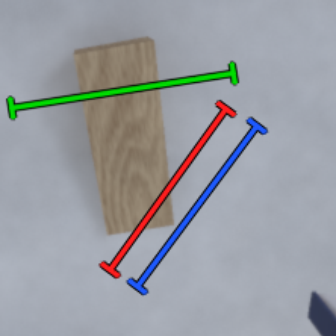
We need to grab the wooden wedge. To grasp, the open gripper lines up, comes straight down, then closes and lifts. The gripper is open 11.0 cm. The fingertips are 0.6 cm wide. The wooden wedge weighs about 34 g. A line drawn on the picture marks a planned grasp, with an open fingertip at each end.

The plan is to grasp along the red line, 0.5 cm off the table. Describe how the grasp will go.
It slips out of the fingers as they lift.
